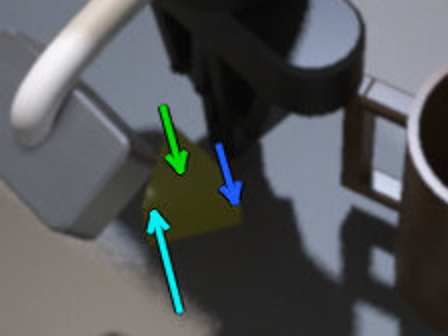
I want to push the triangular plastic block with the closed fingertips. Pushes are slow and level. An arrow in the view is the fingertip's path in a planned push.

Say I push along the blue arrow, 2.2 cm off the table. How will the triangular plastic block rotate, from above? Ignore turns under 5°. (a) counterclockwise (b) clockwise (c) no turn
b
